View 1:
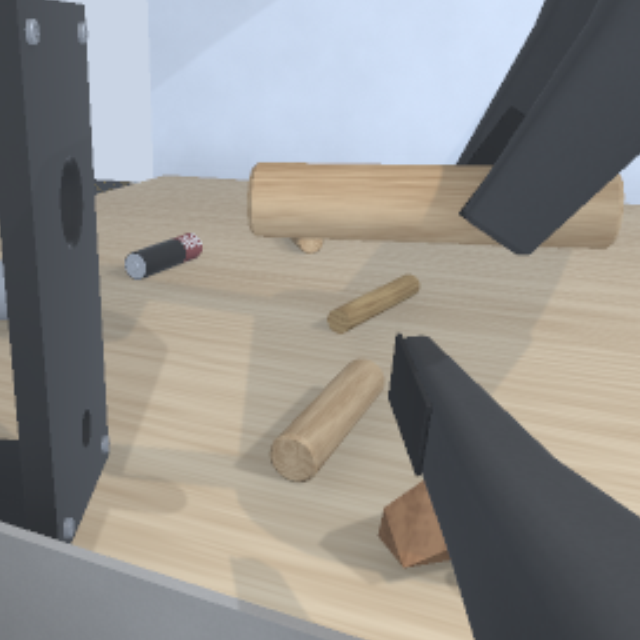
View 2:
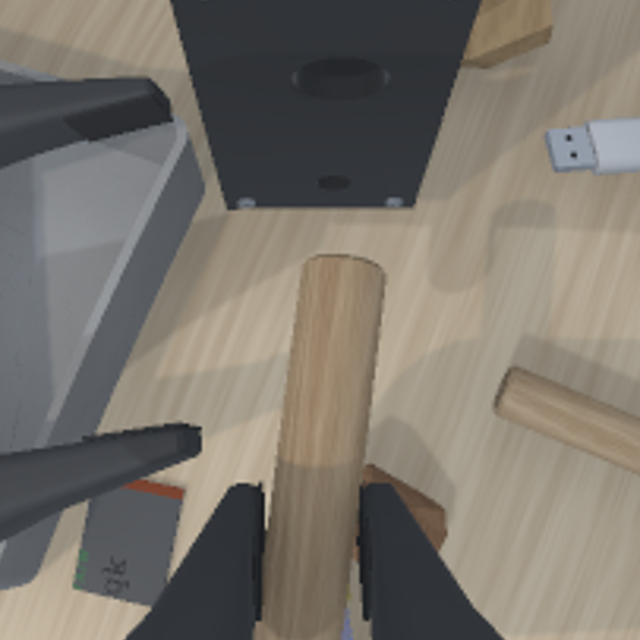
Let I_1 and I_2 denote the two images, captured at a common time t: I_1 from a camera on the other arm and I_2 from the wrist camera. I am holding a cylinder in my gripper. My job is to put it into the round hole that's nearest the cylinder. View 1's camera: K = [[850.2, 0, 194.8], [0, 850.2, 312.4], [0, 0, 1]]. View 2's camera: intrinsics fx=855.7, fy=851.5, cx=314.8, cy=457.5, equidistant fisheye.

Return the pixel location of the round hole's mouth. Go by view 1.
(72, 202)
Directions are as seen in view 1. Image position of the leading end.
(252, 199)
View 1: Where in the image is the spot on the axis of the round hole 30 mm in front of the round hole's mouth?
(226, 202)
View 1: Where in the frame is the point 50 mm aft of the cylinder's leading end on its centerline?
(533, 206)
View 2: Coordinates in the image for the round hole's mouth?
(340, 82)
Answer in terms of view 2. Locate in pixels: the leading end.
(344, 265)
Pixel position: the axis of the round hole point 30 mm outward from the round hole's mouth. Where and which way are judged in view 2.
(344, 238)
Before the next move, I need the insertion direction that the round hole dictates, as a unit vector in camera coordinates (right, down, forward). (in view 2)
[-0.01, -1.00, 0.07]
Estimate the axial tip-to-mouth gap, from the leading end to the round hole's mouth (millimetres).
35 mm
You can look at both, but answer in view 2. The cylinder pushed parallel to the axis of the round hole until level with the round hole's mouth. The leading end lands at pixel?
(340, 80)
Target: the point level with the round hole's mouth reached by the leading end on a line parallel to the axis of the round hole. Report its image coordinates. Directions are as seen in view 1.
(72, 199)
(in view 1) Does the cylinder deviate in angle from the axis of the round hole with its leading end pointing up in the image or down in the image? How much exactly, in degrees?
up, 1°
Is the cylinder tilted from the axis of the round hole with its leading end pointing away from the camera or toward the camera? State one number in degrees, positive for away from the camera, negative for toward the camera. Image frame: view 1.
8
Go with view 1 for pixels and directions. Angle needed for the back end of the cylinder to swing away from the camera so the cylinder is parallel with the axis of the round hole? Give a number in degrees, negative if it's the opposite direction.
8
